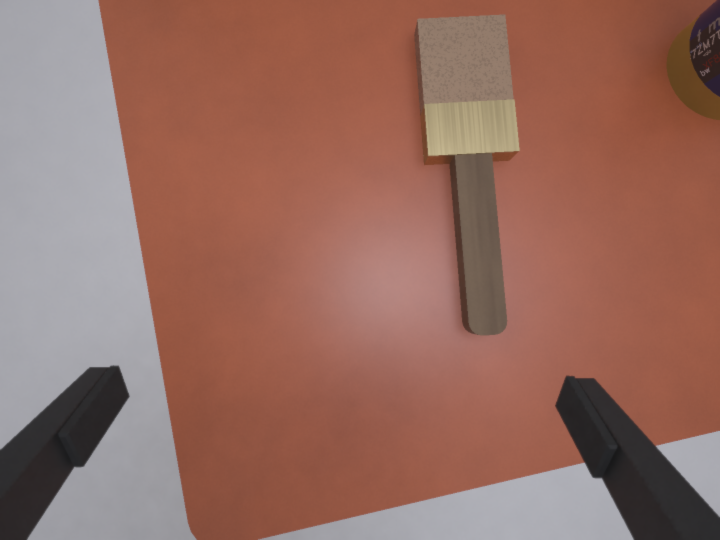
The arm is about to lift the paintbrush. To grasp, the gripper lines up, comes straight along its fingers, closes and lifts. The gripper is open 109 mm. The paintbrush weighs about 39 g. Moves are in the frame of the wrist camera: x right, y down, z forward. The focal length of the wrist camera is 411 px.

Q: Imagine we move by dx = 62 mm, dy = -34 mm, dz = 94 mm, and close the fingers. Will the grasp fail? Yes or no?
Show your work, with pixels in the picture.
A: Open fingertips: [367, 257] and [594, 262]
Their height above the table: 8 mm
Way in: clear.
The fingers overlap it by 9 mm from their tips.
Width at the pads: 18 mm
Once gripped, the pads press on it head-on.
Weight: about 39 g
Center of mass: [469, 147]
The pads can hold that.
Answer: No

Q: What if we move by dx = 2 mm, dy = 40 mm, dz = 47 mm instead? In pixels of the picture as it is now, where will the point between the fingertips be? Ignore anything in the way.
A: [352, 459]

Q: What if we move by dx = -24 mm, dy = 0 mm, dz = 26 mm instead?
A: [271, 361]

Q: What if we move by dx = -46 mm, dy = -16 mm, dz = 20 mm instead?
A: [192, 312]

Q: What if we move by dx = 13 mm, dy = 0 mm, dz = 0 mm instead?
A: [393, 385]

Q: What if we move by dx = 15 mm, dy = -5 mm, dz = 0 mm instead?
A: [404, 367]

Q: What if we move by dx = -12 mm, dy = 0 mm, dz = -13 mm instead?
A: [287, 402]

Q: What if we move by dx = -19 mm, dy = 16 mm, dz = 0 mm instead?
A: [269, 450]
